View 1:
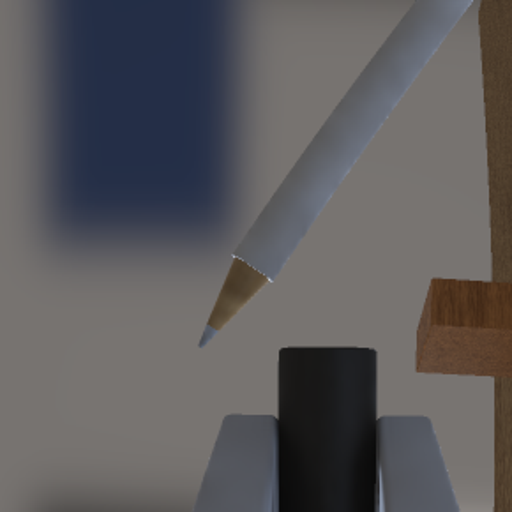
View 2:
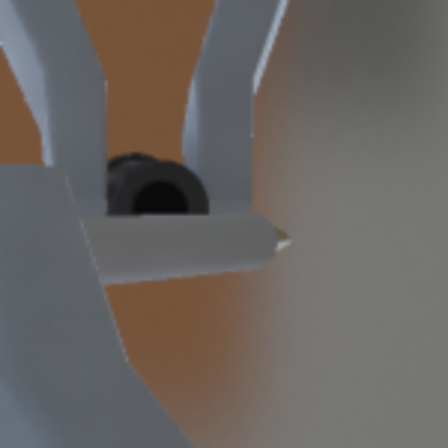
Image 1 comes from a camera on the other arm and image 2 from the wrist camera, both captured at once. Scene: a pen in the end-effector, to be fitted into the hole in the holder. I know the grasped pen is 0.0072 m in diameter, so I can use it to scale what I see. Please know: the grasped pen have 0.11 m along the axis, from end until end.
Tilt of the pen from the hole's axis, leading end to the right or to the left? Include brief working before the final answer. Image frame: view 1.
Leading end at x=199, y=347
50 mm back along its center line: x=387, y=77
If it were straight, that would be at x=210, y=32
The difference has a component of 177.6 px to the right
At about 6.52 px/mm, that's 177.6 / 6.52 = 27.2 mm
Its back end leans asin(27.2 / 50) = 33° that way, so its leading end points to the left
So: left
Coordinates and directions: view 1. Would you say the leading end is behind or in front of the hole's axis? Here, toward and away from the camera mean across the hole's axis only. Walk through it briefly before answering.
Leading end at x=199, y=347, hole at x=327, y=348
Gap along the axis ≈ 0.3 mm
Pushed straight in, it lands at x=199, y=349
Its miss has a component of 1.8 px away from the viewer
Scale that way ≈ 0.34 px/mm
Offset = 1.8 / 0.34 = 5.3 mm
So: behind
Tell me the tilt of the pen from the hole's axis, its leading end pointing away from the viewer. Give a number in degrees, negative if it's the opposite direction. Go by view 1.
+4
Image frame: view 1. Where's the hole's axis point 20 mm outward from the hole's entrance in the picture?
x=329, y=209
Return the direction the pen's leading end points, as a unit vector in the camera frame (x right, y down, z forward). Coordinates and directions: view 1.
[-0.56, 0.83, 0.06]
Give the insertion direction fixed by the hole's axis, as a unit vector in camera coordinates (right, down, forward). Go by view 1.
[-0.01, 1.00, 0.06]
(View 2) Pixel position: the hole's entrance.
x=161, y=209
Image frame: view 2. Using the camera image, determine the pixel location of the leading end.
x=291, y=238
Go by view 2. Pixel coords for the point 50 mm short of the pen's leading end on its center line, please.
x=119, y=249
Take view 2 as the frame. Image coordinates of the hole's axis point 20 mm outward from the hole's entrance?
x=176, y=213
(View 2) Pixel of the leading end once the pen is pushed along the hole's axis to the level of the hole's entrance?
x=291, y=238
